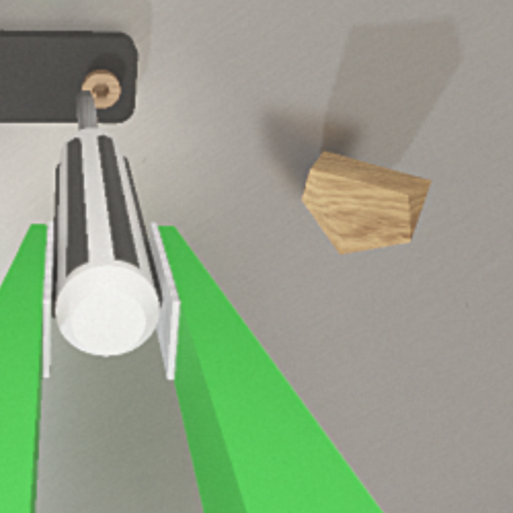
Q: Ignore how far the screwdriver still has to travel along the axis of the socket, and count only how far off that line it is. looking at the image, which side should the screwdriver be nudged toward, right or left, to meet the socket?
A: right

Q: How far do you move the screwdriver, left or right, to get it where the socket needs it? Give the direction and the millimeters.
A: 7.3 mm right

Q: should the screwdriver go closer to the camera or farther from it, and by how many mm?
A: farther from the camera, 4.1 mm

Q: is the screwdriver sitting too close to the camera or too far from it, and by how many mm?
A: too close to the camera, 4.1 mm

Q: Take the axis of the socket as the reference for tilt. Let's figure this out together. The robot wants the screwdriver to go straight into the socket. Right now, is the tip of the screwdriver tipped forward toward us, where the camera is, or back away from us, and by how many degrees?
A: Back away from us, 5 degrees.
